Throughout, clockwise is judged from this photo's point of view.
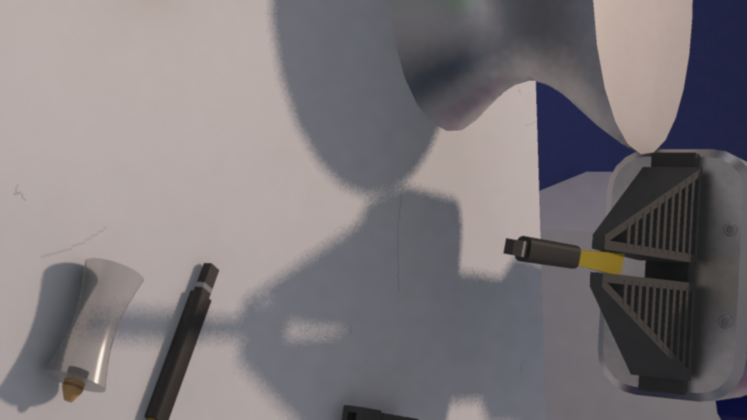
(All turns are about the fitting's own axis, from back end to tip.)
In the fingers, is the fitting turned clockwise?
Yes
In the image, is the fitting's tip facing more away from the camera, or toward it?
Toward
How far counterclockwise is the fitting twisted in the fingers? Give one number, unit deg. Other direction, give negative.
-7
